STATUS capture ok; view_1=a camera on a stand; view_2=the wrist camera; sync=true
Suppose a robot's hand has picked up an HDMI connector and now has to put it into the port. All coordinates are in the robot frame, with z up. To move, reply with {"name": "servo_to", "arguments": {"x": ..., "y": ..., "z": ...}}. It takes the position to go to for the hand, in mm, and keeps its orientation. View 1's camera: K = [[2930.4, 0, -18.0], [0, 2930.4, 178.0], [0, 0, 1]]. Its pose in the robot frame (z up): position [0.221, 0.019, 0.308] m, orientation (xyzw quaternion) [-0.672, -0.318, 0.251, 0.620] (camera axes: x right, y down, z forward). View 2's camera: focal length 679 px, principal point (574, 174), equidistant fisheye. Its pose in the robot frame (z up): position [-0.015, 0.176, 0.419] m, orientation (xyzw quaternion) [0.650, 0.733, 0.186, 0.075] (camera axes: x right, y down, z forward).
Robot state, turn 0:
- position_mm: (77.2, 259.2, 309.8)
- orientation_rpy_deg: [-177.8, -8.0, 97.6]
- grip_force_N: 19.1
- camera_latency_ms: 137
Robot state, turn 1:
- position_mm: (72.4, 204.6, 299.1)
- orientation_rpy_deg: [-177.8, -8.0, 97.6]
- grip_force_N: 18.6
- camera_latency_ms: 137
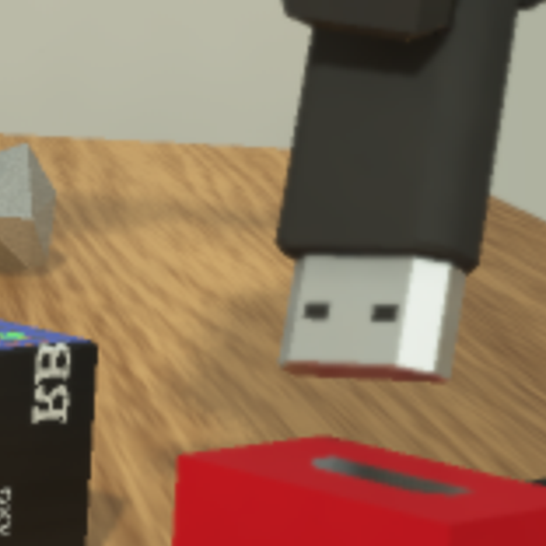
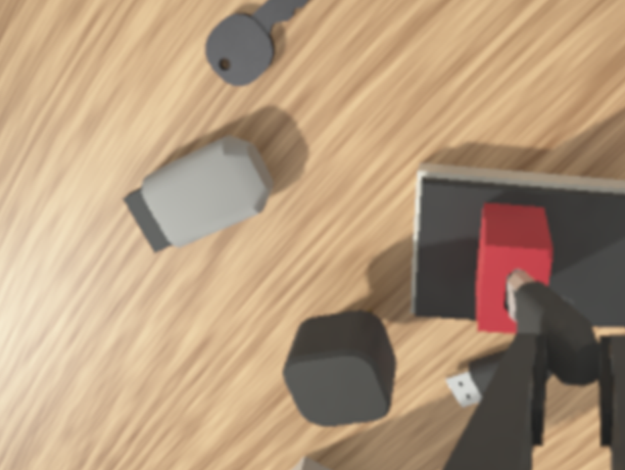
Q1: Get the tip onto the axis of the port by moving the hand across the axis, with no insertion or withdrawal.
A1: {"name": "servo_to", "arguments": {"x": 75.7, "y": 204.7, "z": 299.1}}

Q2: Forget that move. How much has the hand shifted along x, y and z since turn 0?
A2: (-4.8, -54.6, -10.7)
